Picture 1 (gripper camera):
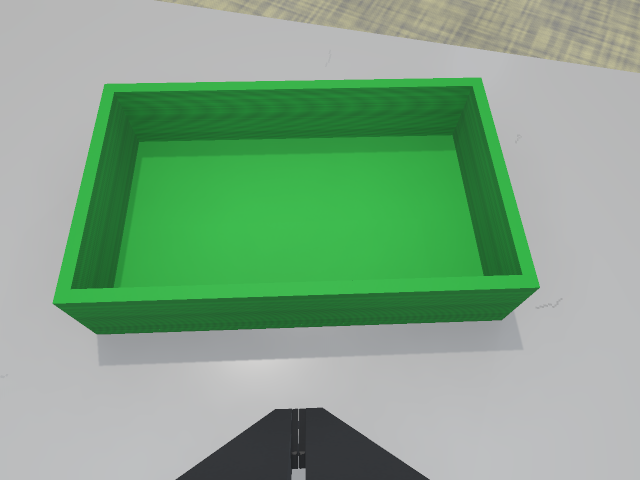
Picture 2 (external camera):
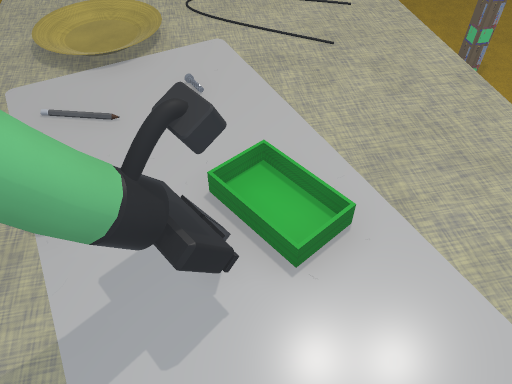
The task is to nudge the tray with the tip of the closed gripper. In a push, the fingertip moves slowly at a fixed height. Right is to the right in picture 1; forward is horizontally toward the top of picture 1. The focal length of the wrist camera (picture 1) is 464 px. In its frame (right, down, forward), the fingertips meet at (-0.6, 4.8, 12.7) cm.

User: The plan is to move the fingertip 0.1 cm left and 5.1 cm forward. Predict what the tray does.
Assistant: It slides along with almost no turn.
